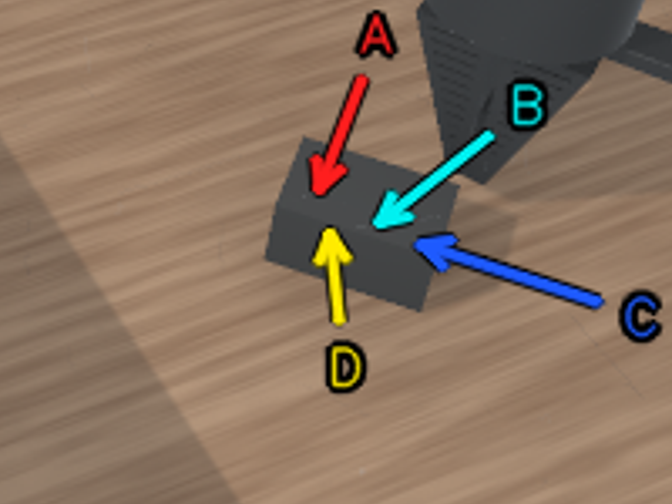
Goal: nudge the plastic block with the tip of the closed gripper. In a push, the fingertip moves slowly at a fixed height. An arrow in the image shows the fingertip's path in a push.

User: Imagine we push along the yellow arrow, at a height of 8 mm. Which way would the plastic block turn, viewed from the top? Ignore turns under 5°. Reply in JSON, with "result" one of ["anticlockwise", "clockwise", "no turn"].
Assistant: {"result": "clockwise"}
